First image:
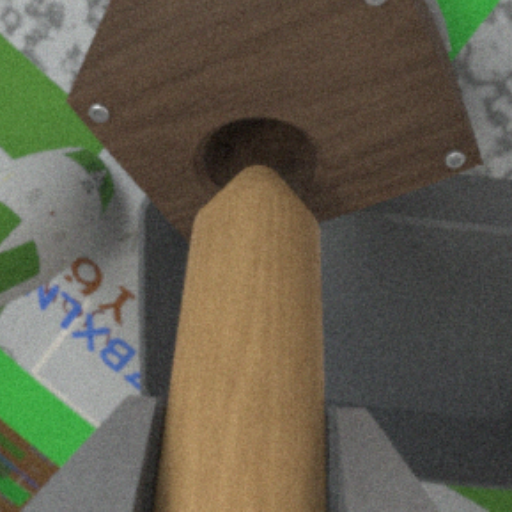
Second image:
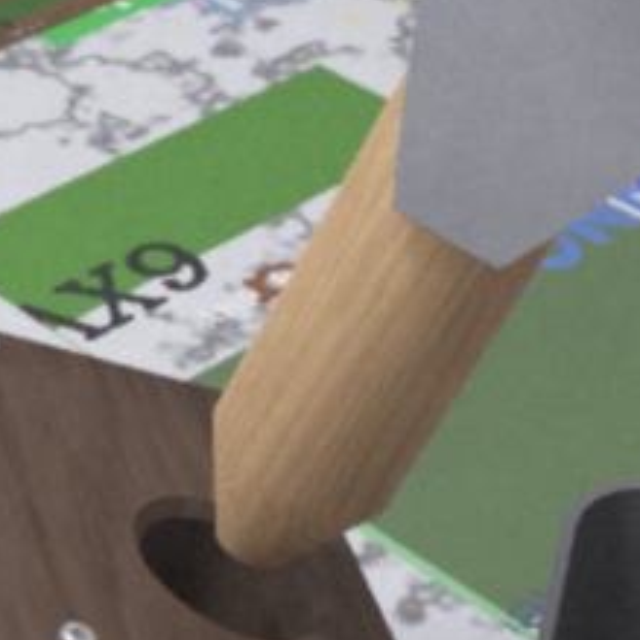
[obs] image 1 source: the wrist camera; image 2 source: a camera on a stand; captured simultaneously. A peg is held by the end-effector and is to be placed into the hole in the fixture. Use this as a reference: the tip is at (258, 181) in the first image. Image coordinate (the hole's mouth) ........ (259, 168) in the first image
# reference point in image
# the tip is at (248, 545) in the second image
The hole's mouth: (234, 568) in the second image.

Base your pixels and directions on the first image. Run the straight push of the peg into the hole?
Yes. It's lined up and straight, so guide it straight in.
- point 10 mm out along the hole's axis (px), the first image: (257, 200)
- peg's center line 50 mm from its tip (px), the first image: (247, 387)
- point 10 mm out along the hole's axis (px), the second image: (269, 511)
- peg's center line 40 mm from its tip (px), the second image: (395, 299)
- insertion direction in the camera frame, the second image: [-0.43, 0.73, 0.53]
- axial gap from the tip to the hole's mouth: 4.1 mm
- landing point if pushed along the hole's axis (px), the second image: (234, 568)
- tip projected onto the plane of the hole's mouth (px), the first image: (259, 168)
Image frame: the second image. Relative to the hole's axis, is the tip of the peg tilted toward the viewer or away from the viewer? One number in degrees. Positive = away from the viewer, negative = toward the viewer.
0
